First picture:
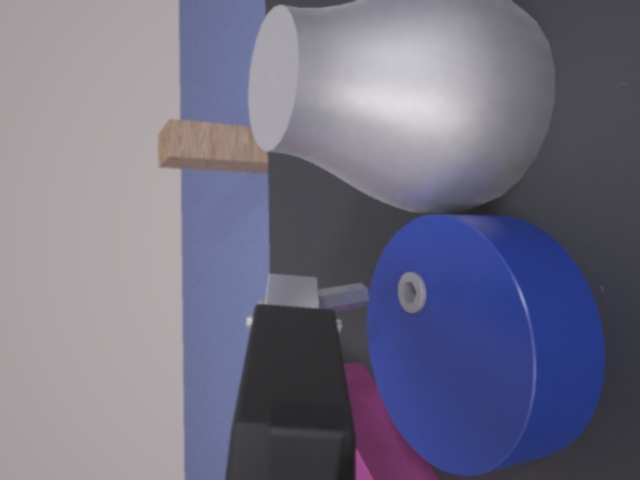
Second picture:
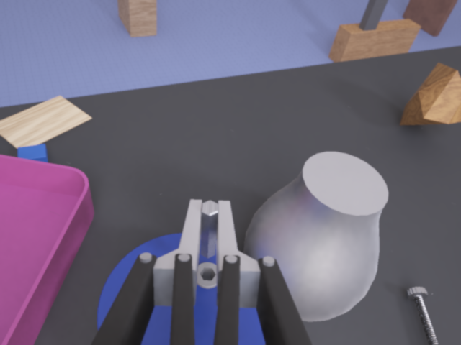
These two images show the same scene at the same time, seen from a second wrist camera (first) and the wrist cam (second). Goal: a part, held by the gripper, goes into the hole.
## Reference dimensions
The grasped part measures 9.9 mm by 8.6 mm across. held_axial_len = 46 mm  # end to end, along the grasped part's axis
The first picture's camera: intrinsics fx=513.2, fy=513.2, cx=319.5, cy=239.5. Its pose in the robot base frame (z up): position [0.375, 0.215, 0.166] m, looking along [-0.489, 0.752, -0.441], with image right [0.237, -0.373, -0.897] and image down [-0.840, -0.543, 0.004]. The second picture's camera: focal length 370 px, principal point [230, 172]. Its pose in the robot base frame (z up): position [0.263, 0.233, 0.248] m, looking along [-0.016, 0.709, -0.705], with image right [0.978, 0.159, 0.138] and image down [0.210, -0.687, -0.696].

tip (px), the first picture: [363, 294]
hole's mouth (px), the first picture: [409, 292]
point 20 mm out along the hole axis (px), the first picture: [368, 294]
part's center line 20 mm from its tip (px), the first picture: [321, 301]
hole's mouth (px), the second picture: [207, 274]
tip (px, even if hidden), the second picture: [208, 251]
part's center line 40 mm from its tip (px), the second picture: [209, 214]
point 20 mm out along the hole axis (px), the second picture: [211, 257]
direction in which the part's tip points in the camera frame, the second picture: [-0.07, 0.65, 0.76]
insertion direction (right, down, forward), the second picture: [-0.14, 0.70, 0.70]
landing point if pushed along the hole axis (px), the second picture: [205, 268]
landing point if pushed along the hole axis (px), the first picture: [403, 292]
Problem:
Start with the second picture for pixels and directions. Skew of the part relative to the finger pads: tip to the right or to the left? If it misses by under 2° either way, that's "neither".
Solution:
neither
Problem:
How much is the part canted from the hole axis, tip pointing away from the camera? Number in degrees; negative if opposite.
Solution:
4
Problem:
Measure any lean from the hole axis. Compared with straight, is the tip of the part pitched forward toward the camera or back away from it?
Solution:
The tip is pitched back away from the camera.
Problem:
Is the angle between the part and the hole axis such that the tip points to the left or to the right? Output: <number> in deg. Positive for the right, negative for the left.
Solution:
4
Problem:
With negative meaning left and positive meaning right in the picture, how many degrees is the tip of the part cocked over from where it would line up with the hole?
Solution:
4°
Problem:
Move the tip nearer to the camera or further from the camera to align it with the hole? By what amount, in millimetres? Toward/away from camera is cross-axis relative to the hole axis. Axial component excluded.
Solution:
nearer, 3.7 mm
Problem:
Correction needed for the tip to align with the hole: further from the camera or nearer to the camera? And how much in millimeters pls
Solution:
nearer, 3.7 mm
